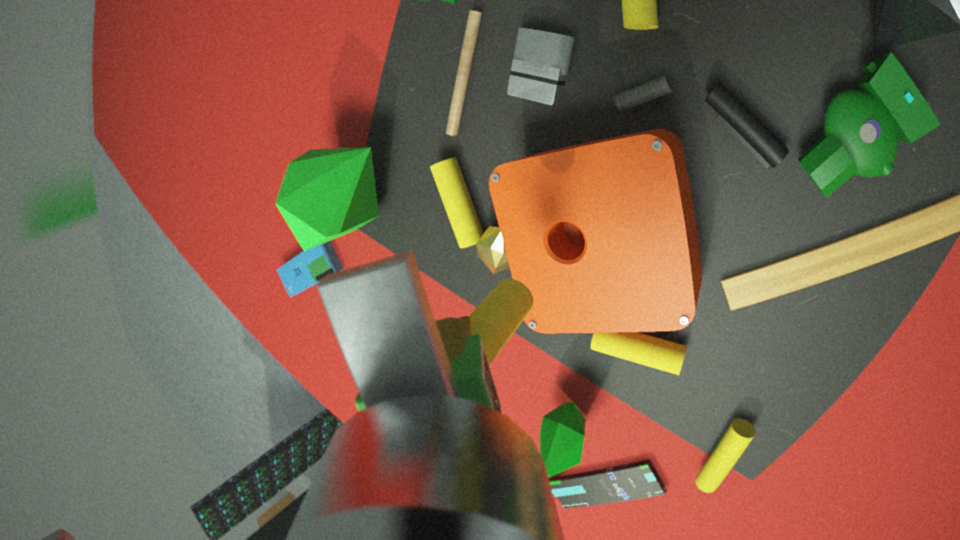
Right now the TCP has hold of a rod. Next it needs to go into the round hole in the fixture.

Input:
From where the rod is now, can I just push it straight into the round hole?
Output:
Not yet. Swing the rod's tail end 2 deg left and 7 deg up in the image, pivoting on its tip. Move the rod 0.41 cm right and 1.05 cm up in the image. Then slide it straight in.
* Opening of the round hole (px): (564, 242)
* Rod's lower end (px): (514, 297)
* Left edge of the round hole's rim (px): (546, 238)
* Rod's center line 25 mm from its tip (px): (485, 332)
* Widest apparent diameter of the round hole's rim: 40 px
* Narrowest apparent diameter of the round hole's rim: 36 px
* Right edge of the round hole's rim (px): (583, 246)
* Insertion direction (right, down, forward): [0.51, -0.35, 0.79]
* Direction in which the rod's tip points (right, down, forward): [0.47, -0.46, 0.75]
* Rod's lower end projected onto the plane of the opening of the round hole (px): (555, 261)
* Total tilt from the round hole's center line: 7 deg
